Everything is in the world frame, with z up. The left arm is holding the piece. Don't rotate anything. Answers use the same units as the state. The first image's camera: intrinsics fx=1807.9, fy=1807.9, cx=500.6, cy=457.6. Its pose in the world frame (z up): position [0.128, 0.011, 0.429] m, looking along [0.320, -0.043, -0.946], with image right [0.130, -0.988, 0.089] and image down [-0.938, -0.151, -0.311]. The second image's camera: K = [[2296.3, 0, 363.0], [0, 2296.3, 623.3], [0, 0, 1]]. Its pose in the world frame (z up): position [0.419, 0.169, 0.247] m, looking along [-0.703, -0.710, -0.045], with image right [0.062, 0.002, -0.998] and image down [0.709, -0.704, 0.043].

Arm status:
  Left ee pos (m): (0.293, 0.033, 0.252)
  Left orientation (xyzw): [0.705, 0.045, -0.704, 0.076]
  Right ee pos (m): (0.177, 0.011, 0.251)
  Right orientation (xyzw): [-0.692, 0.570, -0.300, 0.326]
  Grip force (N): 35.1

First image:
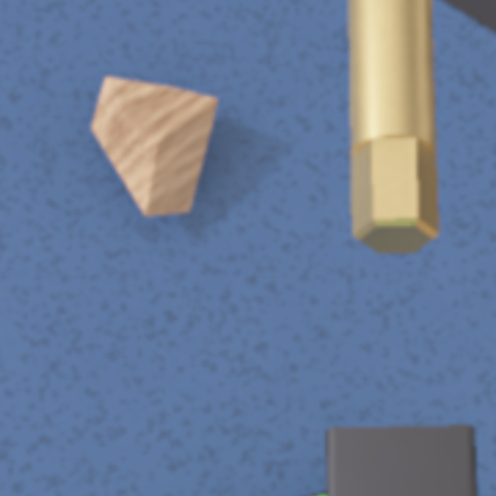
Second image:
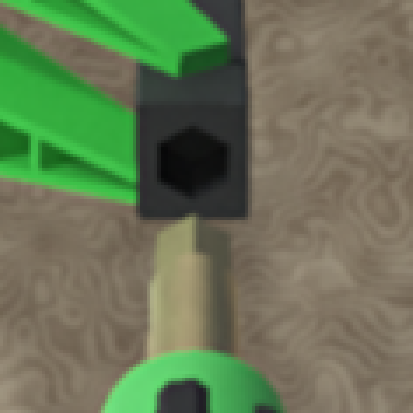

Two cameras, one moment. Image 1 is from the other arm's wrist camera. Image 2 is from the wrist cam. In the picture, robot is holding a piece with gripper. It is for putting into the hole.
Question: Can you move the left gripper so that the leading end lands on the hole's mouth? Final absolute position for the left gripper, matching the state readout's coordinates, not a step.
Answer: (0.270, 0.029, 0.252)
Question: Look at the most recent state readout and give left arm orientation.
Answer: [0.705, 0.045, -0.704, 0.076]
